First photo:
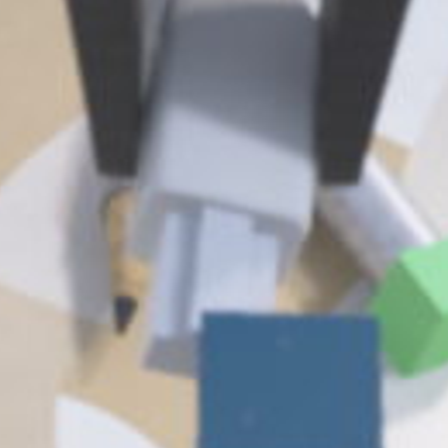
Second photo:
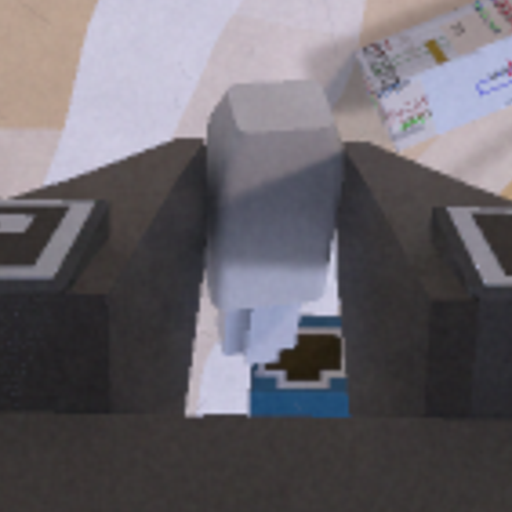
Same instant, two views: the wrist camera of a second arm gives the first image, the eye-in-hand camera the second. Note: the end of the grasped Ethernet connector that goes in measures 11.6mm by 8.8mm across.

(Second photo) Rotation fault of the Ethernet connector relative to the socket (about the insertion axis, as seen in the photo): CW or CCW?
CCW
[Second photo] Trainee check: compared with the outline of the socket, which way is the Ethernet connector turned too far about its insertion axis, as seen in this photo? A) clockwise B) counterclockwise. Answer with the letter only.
B
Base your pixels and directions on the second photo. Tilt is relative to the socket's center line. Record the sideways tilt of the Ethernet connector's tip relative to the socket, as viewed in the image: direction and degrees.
Left, 4°
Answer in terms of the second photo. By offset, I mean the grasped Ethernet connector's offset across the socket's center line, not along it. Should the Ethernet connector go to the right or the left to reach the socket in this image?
The right
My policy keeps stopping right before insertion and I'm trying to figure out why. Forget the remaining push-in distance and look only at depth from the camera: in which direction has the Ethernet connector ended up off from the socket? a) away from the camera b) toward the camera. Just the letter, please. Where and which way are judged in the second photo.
a
